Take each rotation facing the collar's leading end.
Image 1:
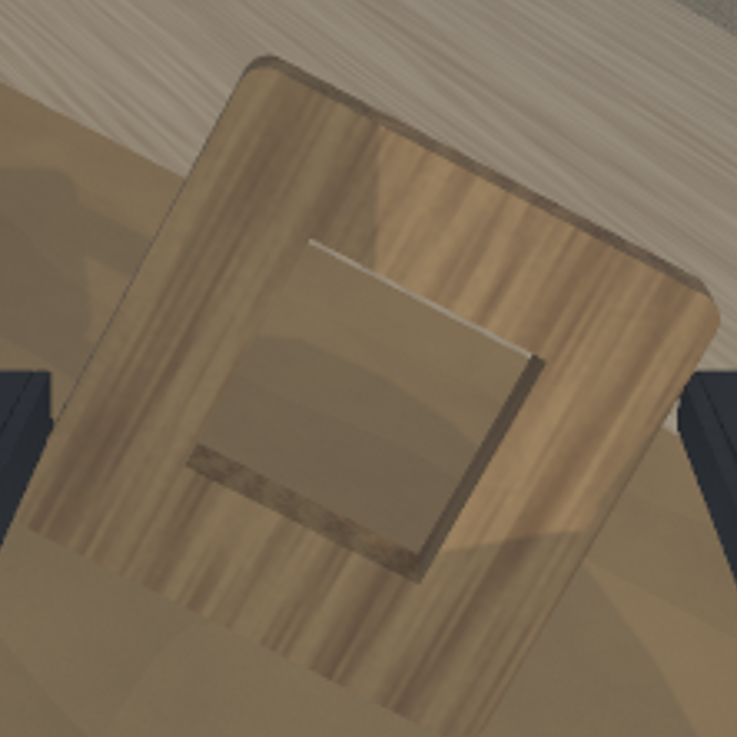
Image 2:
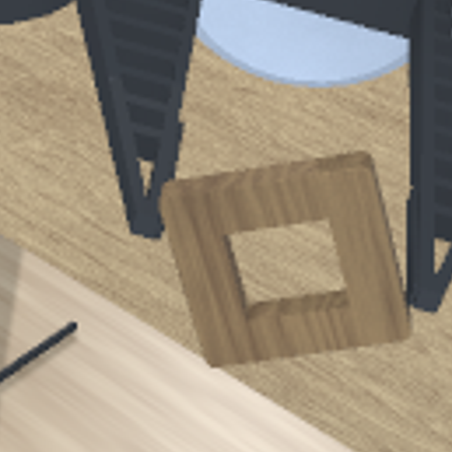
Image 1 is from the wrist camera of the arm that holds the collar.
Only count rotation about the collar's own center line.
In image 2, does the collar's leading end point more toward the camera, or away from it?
toward
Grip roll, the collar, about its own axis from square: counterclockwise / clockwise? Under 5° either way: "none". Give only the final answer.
counterclockwise
